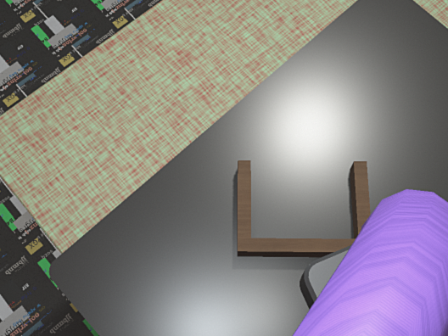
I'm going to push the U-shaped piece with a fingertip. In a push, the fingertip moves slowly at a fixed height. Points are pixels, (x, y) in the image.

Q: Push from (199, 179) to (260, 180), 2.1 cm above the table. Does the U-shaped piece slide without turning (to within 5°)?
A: No.
